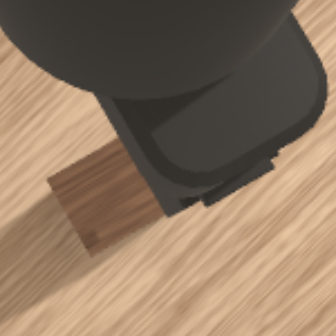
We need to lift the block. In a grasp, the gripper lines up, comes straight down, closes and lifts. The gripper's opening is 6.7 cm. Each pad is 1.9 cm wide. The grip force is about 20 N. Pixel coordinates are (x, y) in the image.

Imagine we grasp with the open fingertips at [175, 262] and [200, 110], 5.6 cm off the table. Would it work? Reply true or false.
false
